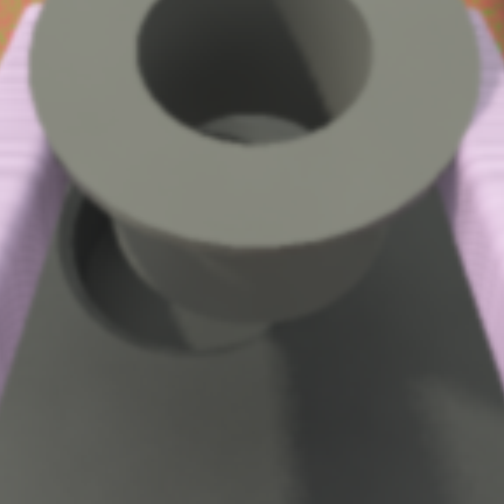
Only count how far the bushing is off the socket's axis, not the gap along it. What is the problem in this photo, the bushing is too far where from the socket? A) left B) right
B
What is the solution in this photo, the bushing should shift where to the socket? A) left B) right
A
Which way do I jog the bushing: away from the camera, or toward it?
away
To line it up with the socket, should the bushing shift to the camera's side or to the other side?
the other side
